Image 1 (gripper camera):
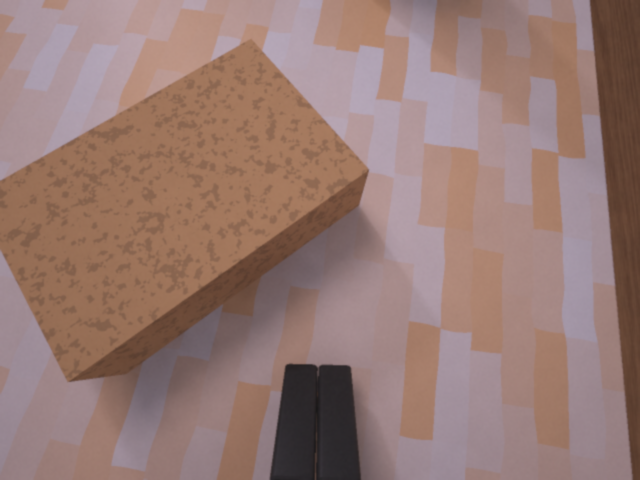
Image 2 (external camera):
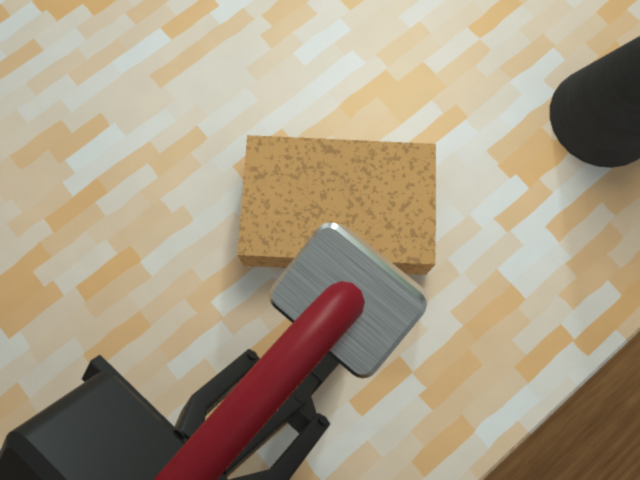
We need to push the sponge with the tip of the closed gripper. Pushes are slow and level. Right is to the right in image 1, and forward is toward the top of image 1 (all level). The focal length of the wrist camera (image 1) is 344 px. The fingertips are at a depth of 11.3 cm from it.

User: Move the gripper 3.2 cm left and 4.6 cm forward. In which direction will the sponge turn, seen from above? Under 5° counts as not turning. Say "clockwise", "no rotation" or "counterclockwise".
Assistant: no rotation

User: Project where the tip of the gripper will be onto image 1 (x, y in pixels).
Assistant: (230, 243)
